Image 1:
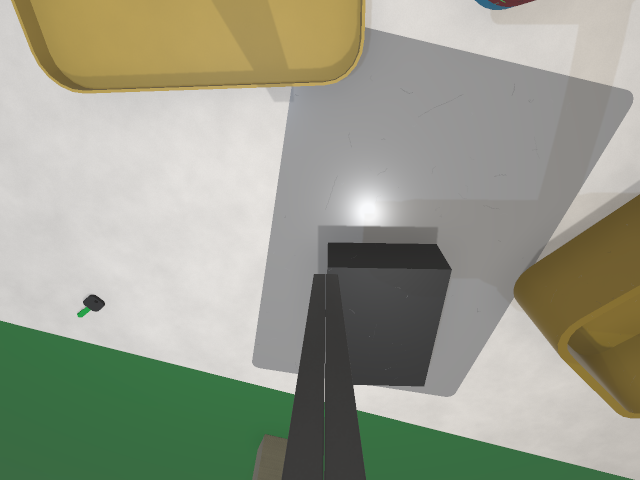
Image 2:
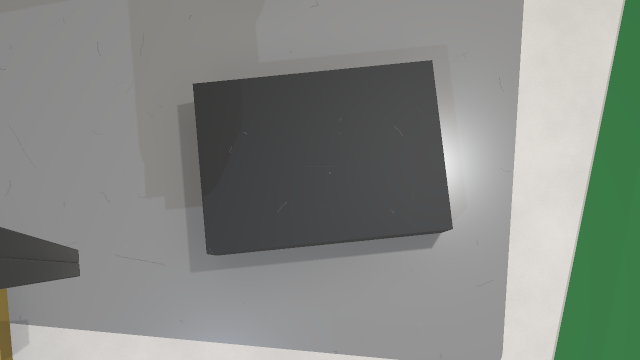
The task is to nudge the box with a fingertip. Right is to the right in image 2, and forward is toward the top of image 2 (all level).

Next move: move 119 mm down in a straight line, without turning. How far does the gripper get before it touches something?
All the way
